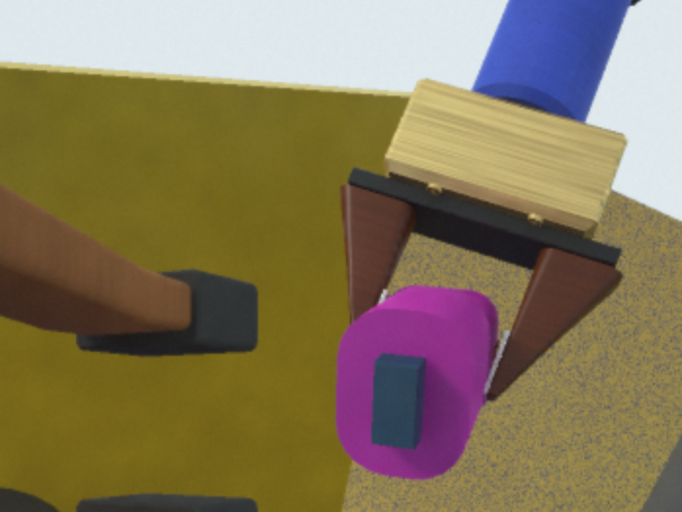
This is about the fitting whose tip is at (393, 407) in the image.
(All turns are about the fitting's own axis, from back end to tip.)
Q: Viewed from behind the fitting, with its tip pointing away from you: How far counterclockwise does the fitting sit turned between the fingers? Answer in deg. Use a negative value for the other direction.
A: -13

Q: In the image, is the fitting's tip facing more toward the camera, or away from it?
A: Toward
